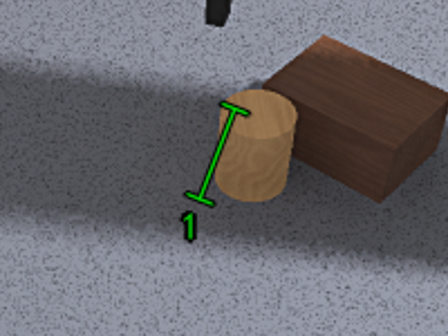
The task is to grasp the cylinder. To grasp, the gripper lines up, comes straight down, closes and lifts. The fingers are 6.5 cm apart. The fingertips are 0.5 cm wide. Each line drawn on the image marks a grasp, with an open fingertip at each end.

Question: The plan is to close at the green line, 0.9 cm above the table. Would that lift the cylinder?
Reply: No
